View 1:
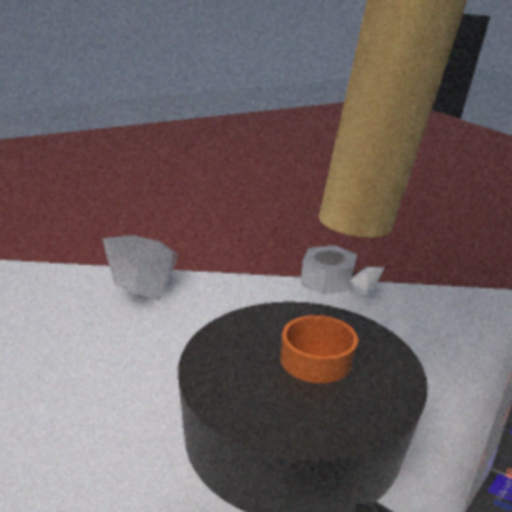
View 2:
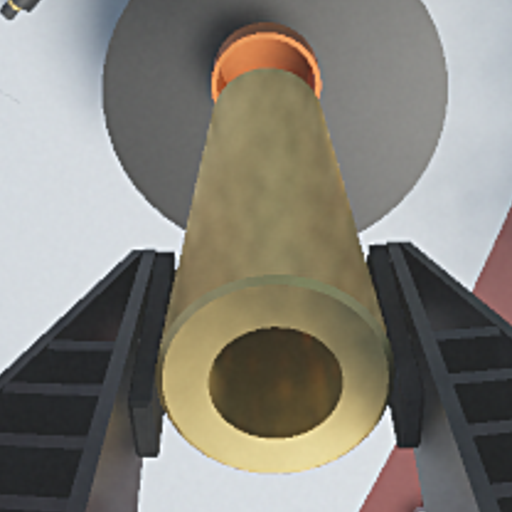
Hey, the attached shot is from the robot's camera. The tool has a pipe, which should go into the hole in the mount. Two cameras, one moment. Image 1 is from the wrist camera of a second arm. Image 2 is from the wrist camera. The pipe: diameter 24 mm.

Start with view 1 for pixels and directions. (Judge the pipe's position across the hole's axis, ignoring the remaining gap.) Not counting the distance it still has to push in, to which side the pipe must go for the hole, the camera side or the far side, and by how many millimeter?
To the camera side, 3 mm.
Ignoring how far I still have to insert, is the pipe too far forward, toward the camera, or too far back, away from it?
It's too far back.
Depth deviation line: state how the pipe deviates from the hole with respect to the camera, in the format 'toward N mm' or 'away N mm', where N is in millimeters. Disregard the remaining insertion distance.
away 3 mm
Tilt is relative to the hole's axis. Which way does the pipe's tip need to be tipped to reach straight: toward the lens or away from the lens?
Away from the lens, by 3°.
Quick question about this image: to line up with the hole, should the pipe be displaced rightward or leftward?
It should be displaced leftward.
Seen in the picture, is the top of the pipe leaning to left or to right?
right
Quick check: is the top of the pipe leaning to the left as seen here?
No.
